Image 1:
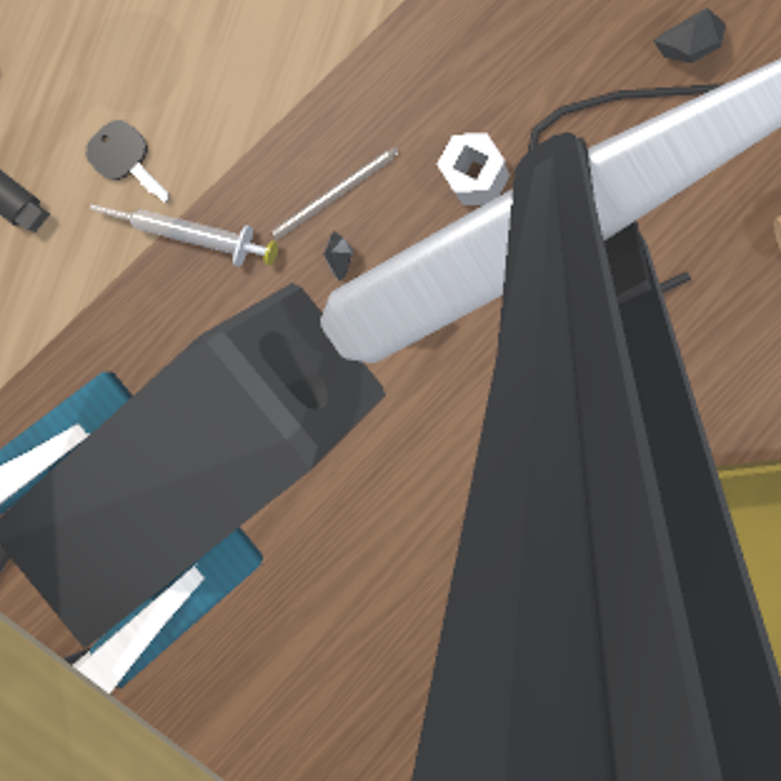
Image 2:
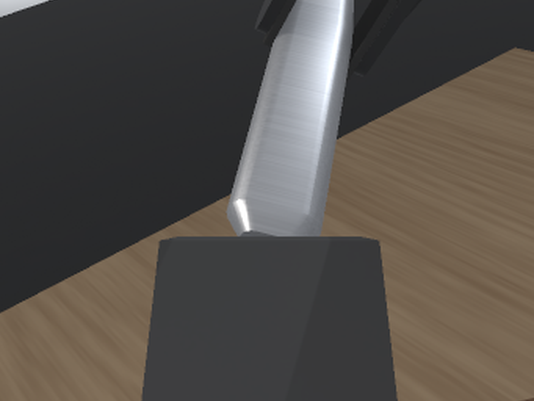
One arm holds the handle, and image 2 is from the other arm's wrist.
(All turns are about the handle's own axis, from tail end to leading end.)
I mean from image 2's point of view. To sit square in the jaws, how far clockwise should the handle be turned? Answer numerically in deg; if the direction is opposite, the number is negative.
14
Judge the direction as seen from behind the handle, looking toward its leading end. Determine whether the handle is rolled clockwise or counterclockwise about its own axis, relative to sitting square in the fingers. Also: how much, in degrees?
14° clockwise
